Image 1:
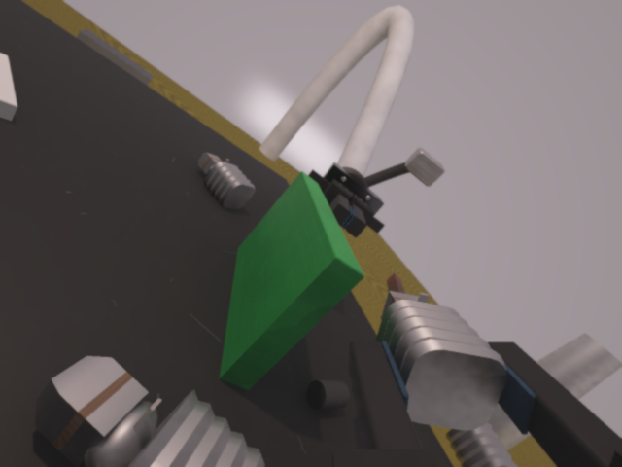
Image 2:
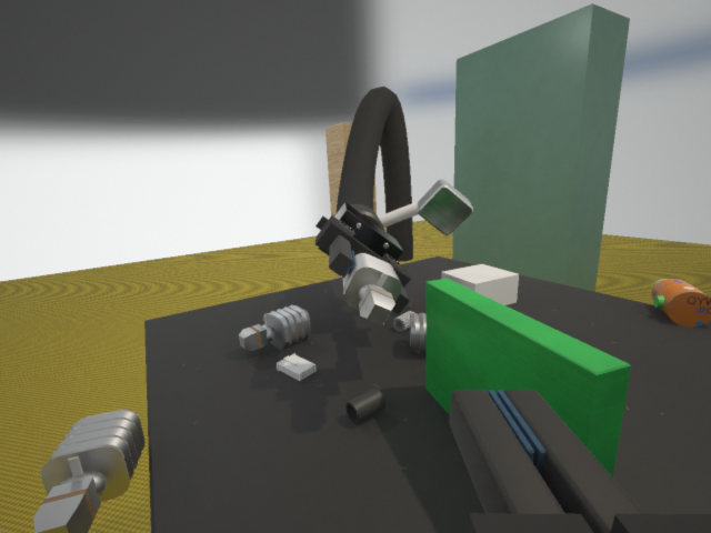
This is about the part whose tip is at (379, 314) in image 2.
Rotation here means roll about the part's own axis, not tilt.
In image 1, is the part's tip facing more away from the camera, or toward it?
Away

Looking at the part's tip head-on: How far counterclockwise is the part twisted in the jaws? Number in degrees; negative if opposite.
11

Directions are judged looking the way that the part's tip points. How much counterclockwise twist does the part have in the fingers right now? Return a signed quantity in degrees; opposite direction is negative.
-11

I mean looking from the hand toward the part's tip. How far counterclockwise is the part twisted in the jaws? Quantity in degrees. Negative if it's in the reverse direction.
-11
